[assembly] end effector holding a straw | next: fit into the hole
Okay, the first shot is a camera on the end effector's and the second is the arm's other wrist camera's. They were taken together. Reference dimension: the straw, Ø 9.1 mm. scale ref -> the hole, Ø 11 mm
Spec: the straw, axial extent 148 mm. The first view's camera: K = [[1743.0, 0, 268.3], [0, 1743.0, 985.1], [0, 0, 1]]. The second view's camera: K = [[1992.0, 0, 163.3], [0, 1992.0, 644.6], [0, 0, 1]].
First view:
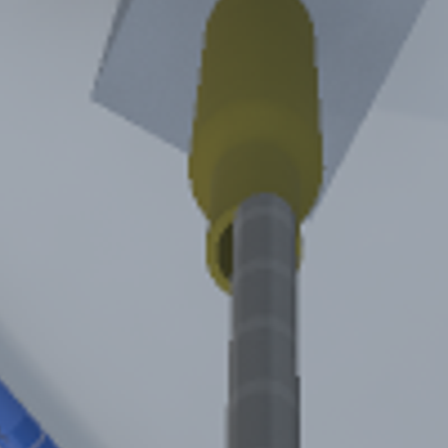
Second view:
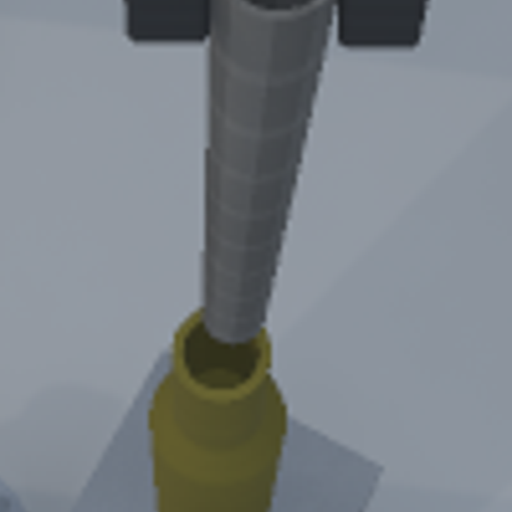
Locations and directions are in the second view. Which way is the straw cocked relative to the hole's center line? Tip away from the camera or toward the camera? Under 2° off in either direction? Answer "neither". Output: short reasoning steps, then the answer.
If it were straight, the straw would be seen about 16° from end-on
It's seen about 9° from end-on
Its rear end leans 16 - 9 = 7° toward the camera, so its tip points away from the camera
Answer: Away

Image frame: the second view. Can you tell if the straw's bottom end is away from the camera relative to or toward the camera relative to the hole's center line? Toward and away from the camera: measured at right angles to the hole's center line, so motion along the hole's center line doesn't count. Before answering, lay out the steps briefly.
The second view: tip at (234, 312), hole at (221, 352)
The first view: tip at (264, 224), hole at (253, 254)
Let g be the gap along the axis, d the offset away from the second view's camera, and s the offset to the right in the second view
s ≈ 1.4 mm
In the second view it looks 5.7 mm out along the axis: 0.26 g + 0.96 d - 0.01 s = 5.7
In the first view it looks -4.0 mm out along the axis: 0.31 g - 0.95 d + 0.01 s = -4.0
Solving: g = 2.9 mm, d = 5.2 mm
Answer: Away

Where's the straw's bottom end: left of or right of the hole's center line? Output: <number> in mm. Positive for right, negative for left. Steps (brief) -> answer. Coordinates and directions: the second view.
Tip at (234, 312), hole at (221, 352)
Gap along the axis ≈ 2.9 mm
Pushed straight in, it lands at (233, 317)
Its miss has a component of 10.0 px right
Scale that way ≈ 7.04 px/mm
Offset = 10.0 / 7.04 = 1.4 mm
Answer: 1.4
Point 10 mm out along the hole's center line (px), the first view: (252, 277)
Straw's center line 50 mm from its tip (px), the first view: (263, 405)
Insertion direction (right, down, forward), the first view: [0.00, -0.66, 0.75]
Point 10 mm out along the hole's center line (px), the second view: (222, 333)
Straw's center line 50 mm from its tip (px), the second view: (242, 241)
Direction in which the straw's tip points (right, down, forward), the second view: [0.02, 0.00, 1.00]
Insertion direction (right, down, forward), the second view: [0.01, 0.12, 0.99]
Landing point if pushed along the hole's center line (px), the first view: (264, 218)
